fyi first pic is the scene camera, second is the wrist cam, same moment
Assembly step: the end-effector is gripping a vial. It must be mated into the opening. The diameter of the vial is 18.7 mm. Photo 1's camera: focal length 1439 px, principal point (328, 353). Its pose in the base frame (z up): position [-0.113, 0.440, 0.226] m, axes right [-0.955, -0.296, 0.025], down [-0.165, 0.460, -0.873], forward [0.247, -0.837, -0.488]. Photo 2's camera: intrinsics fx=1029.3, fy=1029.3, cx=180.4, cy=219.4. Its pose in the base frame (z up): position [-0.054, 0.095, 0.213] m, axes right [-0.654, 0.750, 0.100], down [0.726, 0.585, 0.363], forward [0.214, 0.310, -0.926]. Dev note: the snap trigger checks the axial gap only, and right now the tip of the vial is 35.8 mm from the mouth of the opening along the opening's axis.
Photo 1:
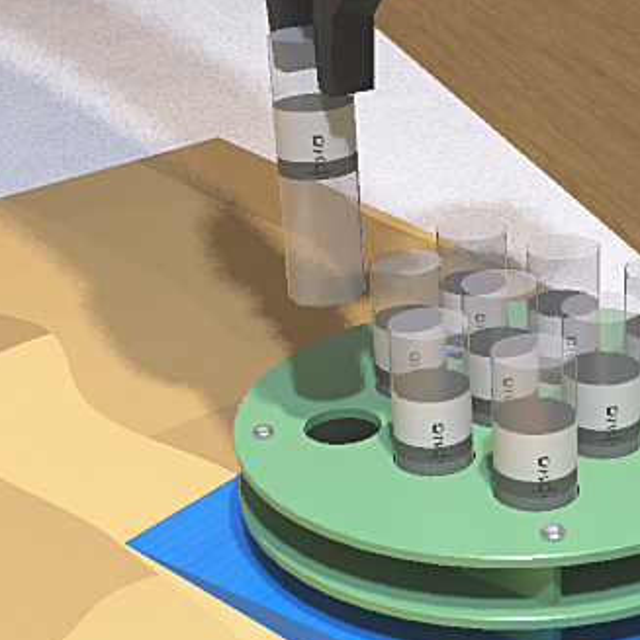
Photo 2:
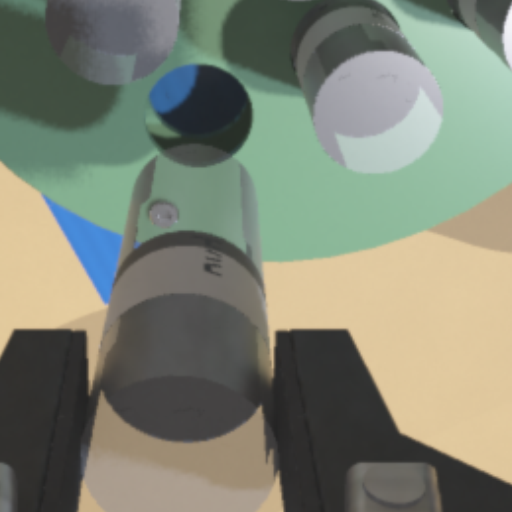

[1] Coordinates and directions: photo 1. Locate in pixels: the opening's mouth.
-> (342, 426)

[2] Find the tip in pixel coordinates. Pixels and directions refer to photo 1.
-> (327, 295)

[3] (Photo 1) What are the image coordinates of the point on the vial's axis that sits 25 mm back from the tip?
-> (320, 195)

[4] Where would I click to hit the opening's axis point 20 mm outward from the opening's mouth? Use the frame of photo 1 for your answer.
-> (337, 354)

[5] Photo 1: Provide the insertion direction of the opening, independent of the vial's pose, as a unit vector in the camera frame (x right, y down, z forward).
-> [0.07, 0.91, 0.41]

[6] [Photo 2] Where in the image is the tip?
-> (194, 200)

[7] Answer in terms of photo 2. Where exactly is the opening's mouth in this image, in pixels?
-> (198, 116)

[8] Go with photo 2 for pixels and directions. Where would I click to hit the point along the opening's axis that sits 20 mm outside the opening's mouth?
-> (198, 156)

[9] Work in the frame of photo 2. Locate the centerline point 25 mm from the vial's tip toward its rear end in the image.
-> (189, 276)

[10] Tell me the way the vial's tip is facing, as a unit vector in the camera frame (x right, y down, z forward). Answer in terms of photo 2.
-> [0.04, -0.40, 0.91]

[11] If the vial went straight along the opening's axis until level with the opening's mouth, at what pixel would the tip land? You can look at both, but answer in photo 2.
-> (194, 122)

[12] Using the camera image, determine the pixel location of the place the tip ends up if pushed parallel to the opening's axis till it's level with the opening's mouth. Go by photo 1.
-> (337, 426)

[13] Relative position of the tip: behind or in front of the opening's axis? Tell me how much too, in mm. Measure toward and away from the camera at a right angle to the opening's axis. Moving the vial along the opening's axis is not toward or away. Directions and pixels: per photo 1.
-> 0 mm

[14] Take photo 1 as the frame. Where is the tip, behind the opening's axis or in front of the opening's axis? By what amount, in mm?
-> 0 mm

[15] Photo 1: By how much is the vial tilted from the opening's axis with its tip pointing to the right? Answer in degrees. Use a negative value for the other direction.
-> 0

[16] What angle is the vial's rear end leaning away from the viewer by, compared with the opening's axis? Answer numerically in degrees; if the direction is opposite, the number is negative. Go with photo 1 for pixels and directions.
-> 1

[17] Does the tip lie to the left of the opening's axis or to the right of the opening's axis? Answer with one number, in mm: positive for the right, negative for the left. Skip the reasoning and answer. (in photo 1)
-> -1

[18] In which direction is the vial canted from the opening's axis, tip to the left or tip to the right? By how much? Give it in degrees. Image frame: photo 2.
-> 1° right

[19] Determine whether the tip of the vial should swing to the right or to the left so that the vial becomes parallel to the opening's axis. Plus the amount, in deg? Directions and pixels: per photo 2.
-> 1° left
